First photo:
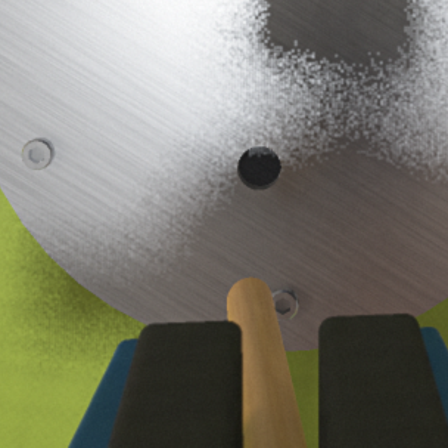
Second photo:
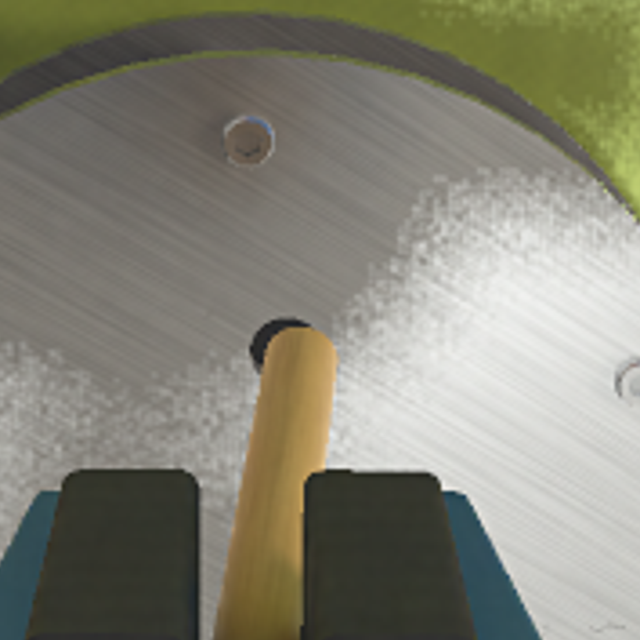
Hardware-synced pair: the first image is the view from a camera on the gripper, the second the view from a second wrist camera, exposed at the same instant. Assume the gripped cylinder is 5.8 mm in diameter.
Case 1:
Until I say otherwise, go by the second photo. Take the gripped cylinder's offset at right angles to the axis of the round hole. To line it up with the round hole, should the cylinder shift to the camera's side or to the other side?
the other side

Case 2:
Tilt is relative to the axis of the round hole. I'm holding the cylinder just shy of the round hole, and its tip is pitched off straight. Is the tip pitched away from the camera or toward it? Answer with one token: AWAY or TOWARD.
TOWARD

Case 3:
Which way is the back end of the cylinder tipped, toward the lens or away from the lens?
Away from the lens

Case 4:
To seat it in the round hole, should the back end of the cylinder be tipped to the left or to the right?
right

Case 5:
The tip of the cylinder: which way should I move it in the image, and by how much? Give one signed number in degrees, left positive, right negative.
8°
